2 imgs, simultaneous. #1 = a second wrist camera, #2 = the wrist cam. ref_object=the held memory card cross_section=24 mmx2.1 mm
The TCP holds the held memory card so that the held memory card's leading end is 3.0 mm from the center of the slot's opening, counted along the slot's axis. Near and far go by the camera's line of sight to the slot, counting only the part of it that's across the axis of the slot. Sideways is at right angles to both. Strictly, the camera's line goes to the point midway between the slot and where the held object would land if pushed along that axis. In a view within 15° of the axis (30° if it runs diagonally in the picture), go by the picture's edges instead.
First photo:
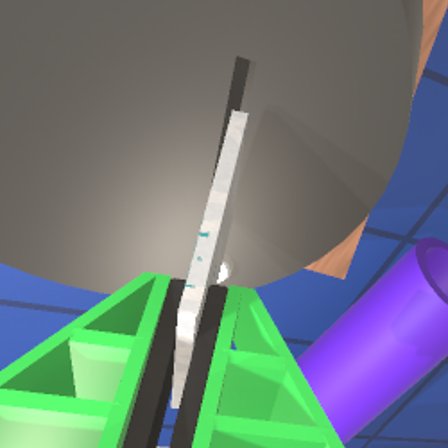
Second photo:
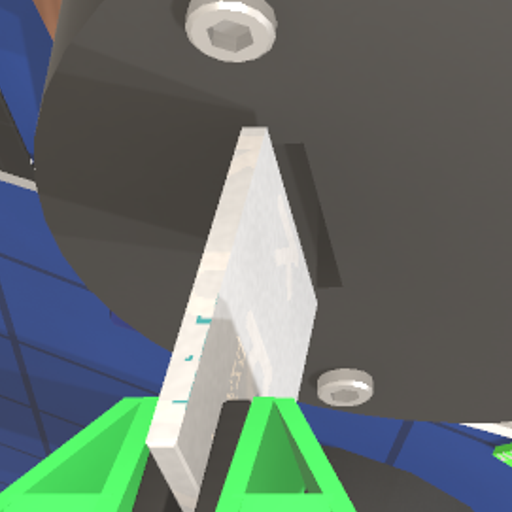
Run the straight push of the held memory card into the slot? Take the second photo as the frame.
No. Swing the held memory card's back end 8.1° to the right and 7.1° away from the viewer, pivoting on its leading end. Shift the held memory card 3 mm to the right and 4 mm away from the viewer. Then guide it straight in.
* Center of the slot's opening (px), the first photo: (232, 129)
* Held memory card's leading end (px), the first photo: (232, 168)
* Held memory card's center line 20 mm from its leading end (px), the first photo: (204, 282)
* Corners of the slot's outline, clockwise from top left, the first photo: (236, 55), (256, 62), (228, 193), (210, 188)
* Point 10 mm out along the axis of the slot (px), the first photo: (211, 170)
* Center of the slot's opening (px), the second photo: (310, 222)
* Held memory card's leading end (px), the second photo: (283, 221)
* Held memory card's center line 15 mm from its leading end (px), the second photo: (250, 349)
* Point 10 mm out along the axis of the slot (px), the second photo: (307, 309)
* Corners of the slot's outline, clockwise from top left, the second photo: (271, 144), (303, 142), (342, 286), (316, 288)
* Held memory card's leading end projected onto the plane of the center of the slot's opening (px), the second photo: (284, 195)
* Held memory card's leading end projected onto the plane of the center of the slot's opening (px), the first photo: (238, 156)
